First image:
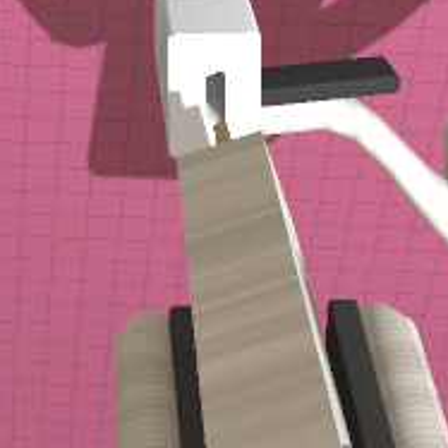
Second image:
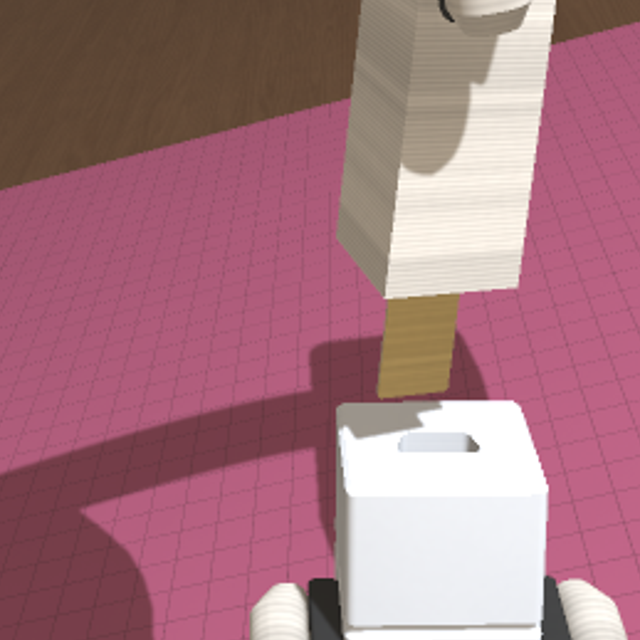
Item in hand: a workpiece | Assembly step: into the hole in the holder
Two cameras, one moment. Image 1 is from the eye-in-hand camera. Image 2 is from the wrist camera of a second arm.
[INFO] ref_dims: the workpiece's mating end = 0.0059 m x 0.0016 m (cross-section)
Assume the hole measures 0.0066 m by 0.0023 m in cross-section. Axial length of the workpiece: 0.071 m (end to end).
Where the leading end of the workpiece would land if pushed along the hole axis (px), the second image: [407, 447]
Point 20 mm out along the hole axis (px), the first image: [239, 208]
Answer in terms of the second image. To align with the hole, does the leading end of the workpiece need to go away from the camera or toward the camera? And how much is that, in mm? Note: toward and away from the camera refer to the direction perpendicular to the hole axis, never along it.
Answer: 0.9 mm away
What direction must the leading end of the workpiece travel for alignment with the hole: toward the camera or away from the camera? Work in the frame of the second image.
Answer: Away
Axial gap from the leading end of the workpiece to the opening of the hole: 5.0 mm
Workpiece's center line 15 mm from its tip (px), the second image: [431, 204]
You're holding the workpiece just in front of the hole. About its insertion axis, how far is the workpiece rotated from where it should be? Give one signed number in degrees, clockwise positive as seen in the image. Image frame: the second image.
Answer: -18°
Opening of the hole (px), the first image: [215, 97]
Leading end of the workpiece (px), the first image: [225, 142]
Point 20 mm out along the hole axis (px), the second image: [443, 204]
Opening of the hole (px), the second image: [437, 442]
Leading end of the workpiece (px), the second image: [408, 389]
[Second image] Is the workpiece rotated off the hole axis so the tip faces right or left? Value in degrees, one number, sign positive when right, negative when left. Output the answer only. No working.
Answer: -5
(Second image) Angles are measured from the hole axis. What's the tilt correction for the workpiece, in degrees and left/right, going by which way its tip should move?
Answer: 5° right
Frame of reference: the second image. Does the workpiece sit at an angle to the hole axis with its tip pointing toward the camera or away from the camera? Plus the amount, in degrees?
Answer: 3 degrees toward
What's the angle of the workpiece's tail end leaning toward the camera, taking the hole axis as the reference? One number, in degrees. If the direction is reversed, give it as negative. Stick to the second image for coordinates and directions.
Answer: -3
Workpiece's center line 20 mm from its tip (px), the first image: [245, 246]
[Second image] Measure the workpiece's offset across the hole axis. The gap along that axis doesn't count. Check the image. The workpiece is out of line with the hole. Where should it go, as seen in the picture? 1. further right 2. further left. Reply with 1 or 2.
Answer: 1
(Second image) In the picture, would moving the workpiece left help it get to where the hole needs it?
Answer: No
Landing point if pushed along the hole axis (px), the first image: [220, 116]
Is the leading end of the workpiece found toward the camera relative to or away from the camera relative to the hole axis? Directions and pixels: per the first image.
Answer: Away
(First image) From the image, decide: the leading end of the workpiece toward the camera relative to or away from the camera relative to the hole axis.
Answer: Away
